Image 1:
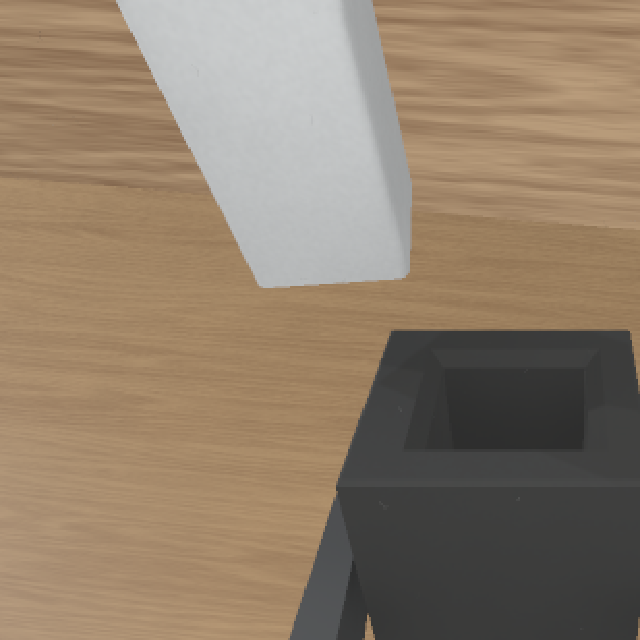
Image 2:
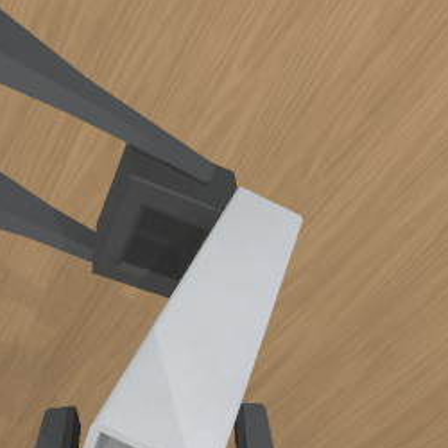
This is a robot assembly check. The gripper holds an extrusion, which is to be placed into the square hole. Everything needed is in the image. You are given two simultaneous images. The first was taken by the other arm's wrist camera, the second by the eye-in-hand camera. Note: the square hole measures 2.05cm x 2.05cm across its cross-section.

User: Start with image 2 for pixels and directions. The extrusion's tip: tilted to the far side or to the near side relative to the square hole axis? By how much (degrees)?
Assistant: 12° to the far side
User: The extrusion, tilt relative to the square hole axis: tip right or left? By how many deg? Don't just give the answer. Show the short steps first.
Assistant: Tip at (256, 233)
50 mm back along its center line: (216, 318)
If it were straight, that would be at (282, 351)
The difference has a component of 63.0 px left
At about 4.44 px/mm, that's 63.0 / 4.44 = 14.2 mm
Its rear end leans asin(14.2 / 50) = 16° that way, so its tip points right
So: 16° right
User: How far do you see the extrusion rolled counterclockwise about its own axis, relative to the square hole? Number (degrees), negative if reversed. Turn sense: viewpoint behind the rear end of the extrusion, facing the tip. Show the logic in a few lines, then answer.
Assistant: Across its tip, its midline runs from (224, 217) to (288, 248)
Matched to the square hole, that would run from (225, 215) to (287, 250)
So it's rolled about 5° counterclockwise
So: 5
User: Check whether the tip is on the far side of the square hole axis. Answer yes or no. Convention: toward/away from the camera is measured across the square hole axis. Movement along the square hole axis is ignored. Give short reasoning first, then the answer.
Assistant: Image 2: tip at (256, 233), square hole at (164, 250)
Image 1: tip at (338, 230), square hole at (510, 394)
Let g be the gap along the axis, d the offset away from image 2's camera, and s the offset to the right in image 2
s ≈ 27.9 mm
In image 2 it looks -4.0 mm out along the axis: 0.54 g + 0.83 d - 0.11 s = -4.0
In image 1 it looks 23.3 mm out along the axis: 0.84 g + 0.25 d + 0.48 s = 23.3
Solving: g = 15.0 mm, d = -10.9 mm
So: No
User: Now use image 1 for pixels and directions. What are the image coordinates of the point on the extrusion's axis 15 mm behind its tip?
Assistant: (303, 128)
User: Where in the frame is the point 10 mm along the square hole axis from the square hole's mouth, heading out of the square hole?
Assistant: (507, 325)
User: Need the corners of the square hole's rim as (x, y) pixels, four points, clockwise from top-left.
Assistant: (442, 355), (586, 355), (591, 440), (421, 440)
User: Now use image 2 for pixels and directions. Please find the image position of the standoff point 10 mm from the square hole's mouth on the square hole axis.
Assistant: (164, 268)
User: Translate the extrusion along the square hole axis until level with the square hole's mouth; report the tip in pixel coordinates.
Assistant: (250, 206)
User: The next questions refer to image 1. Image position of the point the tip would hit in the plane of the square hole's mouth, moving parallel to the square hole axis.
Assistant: (357, 329)
